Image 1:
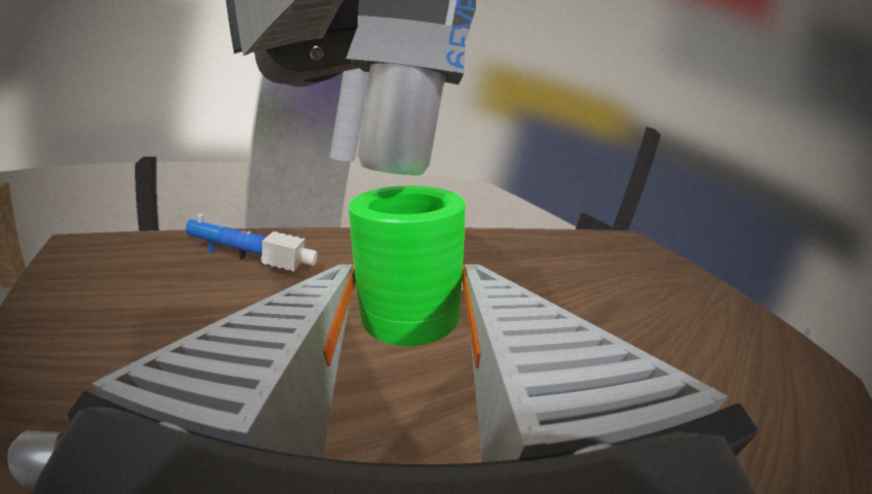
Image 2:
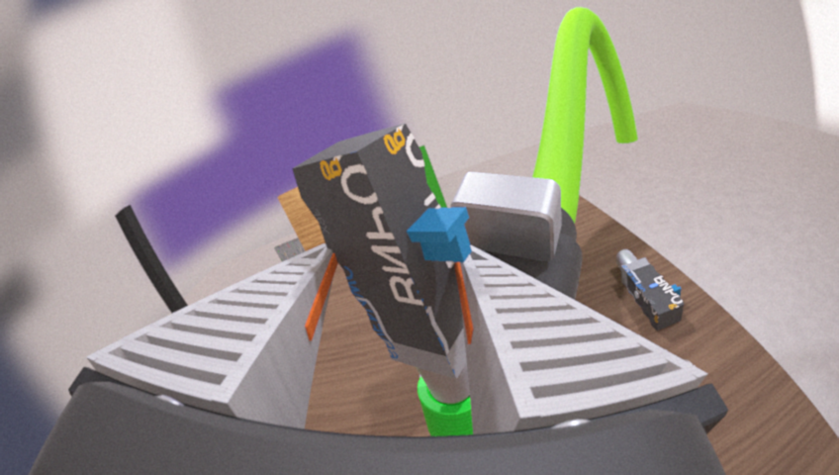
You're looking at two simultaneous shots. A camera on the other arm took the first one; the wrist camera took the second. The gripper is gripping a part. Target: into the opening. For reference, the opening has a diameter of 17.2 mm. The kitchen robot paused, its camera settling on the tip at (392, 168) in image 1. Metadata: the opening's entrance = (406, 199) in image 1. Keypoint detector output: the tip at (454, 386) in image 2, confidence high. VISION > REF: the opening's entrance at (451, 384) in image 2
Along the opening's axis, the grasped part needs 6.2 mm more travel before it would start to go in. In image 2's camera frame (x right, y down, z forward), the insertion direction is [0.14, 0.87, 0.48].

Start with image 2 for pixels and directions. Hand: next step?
Tilt the part's back end 11° to the right, pivoting on its tip. Move the part 0.9 mm to the left and 5.0 mm away from the viewer. Then slide it straight in.
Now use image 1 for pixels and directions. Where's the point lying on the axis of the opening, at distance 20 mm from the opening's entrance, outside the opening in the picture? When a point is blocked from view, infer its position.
(405, 108)
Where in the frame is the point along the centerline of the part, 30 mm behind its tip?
(413, 39)
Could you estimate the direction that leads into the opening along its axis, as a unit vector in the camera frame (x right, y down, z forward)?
[-0.01, 0.90, 0.43]
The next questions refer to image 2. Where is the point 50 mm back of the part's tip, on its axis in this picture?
(404, 278)
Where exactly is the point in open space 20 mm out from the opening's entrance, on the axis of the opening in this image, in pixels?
(446, 351)
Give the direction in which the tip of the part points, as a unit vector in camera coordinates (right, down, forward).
[0.32, 0.83, 0.46]
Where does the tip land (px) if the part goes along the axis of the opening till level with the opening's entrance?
(455, 395)
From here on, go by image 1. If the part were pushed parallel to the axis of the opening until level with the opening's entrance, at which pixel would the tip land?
(392, 195)
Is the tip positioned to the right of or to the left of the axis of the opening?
left
